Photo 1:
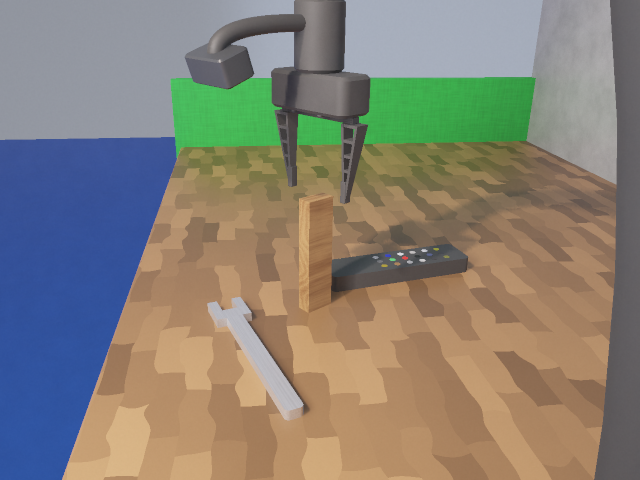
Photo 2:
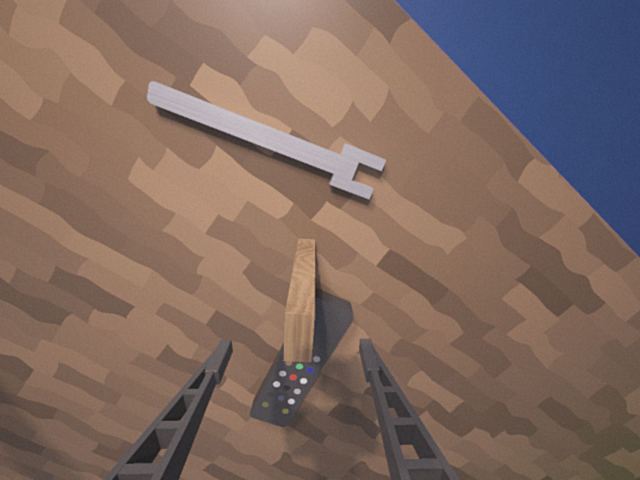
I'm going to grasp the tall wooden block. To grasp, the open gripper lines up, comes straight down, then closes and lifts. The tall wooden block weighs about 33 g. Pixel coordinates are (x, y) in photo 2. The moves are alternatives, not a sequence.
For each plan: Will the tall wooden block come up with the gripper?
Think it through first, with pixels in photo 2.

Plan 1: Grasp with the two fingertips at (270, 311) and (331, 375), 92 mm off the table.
Way in: clear.
The fingers overlap it by 26 mm from their tips.
They only catch its edge, so the first finger pushes it aside.
Answer: No.

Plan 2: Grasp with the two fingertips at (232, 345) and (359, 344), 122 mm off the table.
Way in: clear.
Between the pads: nothing. They close 4 mm short of it.
Answer: No.

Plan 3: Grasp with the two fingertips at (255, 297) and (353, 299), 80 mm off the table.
Way in: clear.
The fingers overlap it by 38 mm from their tips.
Width at the pads: 15 mm
Once gripped, the pads press on it head-on.
Weight: about 33 g
Center of mass: (303, 284), 1 mm horizontally from the middle of where it's gripped
The pads can hold that.
Answer: Yes.

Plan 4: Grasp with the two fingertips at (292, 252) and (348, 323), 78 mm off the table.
Way in: clear.
The fingers overlap it by 40 mm from their tips.
They only catch its edge, so the first finger pushes it aside.
Answer: No.

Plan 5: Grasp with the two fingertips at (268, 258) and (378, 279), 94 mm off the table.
Way in: clear.
Between the pads: nothing. They close 13 mm to the side of it.
Answer: No.

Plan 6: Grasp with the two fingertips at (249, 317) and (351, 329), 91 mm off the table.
Way in: clear.
The fingers overlap it by 27 mm from their tips.
Width at the pads: 15 mm
Once gripped, the pads press on it head-on.
Weight: about 33 g
Center of mass: (303, 284), 11 mm horizontally from the middle of where it's gripped
The pads can hold that.
Answer: Yes.

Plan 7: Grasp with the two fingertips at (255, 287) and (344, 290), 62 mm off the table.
Way in: clear.
The fingers overlap it by 56 mm from their tips.
Width at the pads: 15 mm
Once gripped, the pads press on it head-on.
Weight: about 33 g
Center of mass: (303, 284), 2 mm horizontally from the middle of where it's gripped
The pads can hold that.
Answer: Yes.

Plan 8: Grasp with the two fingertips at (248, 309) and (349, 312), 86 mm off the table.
Way in: clear.
The fingers overlap it by 32 mm from their tips.
Width at the pads: 15 mm
Once gripped, the pads press on it head-on.
Weight: about 33 g
Center of mass: (303, 284), 4 mm horizontally from the middle of where it's gripped
The pads can hold that.
Answer: Yes.
